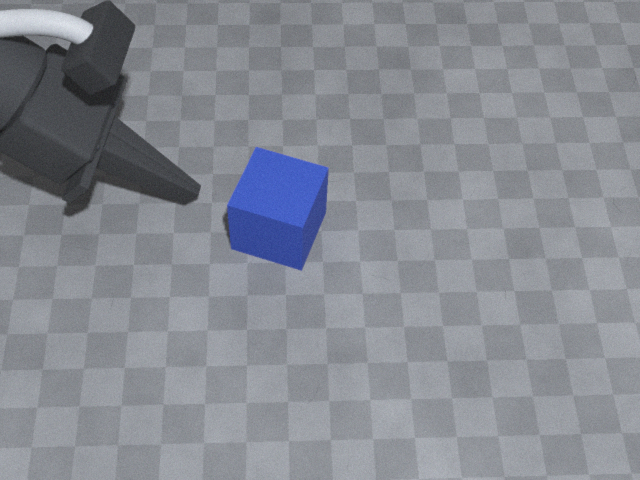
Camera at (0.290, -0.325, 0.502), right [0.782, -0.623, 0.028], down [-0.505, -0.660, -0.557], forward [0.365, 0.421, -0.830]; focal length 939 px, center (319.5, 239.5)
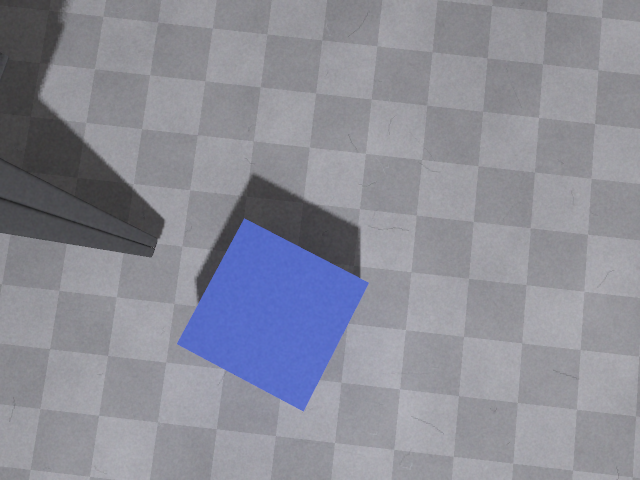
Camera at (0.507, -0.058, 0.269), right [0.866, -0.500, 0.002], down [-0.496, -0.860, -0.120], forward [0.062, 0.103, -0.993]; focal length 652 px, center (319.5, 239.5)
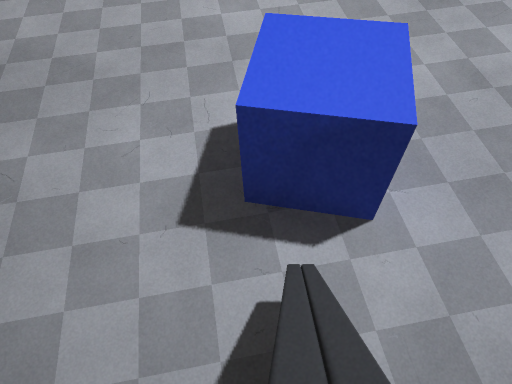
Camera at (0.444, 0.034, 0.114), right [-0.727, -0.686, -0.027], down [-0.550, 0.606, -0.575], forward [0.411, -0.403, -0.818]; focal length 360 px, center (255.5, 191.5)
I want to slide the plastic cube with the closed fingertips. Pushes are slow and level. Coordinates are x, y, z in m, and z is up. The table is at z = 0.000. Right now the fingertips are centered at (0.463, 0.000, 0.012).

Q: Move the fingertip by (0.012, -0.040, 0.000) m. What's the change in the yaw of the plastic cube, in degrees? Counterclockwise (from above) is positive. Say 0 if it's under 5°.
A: 13

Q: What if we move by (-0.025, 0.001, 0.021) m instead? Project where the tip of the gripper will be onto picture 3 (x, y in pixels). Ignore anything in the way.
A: (392, 335)

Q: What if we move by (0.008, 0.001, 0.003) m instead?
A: (276, 270)

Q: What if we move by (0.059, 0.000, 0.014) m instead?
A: (162, 154)
